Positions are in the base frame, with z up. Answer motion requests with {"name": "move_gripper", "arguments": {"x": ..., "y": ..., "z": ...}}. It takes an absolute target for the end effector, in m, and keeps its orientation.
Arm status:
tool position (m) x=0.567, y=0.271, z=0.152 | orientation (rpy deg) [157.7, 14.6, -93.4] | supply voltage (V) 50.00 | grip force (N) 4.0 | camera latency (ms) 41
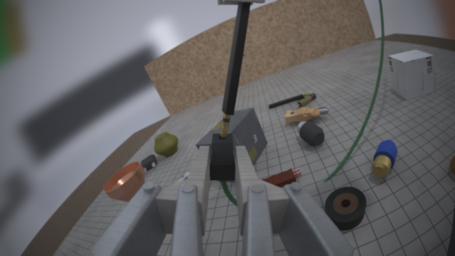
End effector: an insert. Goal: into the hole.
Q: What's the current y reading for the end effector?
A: 0.271
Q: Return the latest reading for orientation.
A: [157.7, 14.6, -93.4]
